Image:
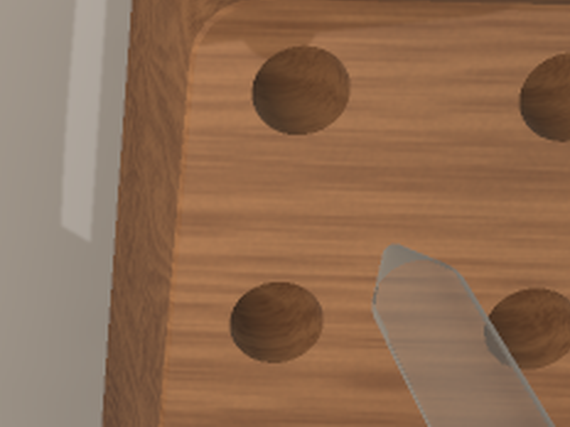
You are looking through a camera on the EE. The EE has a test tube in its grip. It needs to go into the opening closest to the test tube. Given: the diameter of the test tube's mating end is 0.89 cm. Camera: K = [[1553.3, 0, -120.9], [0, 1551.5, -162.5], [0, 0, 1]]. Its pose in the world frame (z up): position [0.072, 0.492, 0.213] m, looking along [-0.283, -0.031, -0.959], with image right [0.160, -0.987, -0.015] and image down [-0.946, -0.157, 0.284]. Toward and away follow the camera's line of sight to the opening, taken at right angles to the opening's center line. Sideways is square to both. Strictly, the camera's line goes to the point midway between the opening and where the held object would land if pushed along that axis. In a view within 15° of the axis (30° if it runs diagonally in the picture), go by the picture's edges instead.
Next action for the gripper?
It's lined up and straight, so push it straight in.
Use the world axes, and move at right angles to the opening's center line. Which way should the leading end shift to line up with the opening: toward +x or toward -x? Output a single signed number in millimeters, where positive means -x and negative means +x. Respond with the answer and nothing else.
0.3
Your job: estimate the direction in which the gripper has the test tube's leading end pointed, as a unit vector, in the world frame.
[0.01, 0.00, -1.00]
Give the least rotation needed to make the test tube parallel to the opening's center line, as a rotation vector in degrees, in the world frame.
[0, 1, 0]
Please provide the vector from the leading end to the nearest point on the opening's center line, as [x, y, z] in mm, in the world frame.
[-0.3, 0.0, 0.0]
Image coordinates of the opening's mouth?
x=301, y=90
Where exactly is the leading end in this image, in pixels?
x=394, y=254
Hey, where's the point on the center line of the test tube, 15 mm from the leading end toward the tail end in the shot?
x=446, y=348
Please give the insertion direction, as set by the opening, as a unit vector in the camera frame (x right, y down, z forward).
[0.02, -0.28, 0.96]
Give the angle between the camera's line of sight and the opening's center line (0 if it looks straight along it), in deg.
29
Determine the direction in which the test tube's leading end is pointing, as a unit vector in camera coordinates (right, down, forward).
[0.01, -0.29, 0.96]
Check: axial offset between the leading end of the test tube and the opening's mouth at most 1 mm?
No
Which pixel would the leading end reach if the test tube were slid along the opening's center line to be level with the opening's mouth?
x=301, y=88
